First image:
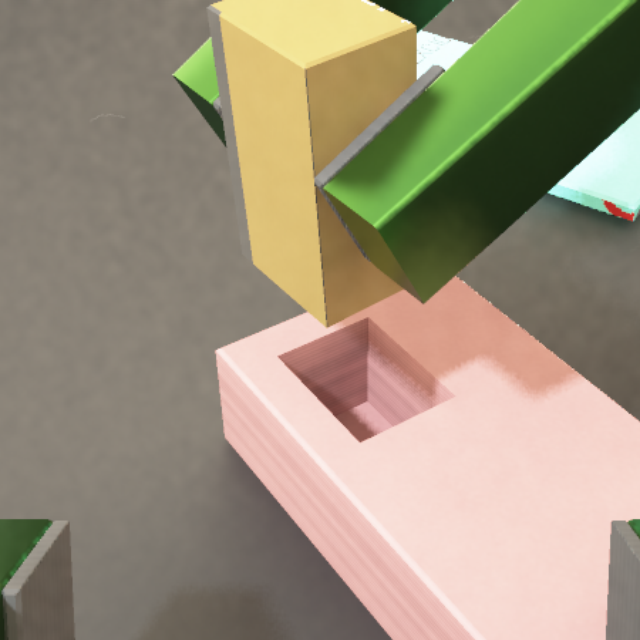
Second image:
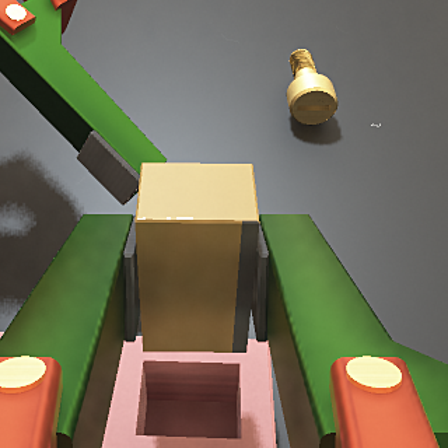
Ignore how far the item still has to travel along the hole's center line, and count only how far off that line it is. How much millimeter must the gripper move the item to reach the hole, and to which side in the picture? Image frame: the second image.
1 mm to the left

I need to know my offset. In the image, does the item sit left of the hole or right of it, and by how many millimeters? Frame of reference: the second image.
Right of it, 1 mm

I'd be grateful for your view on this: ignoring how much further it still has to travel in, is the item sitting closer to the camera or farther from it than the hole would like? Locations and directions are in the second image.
farther

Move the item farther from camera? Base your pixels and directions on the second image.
No

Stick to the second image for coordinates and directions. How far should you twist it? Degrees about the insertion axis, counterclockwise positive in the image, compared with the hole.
-1.9

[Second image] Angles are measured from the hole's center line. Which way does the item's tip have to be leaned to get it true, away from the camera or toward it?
Away
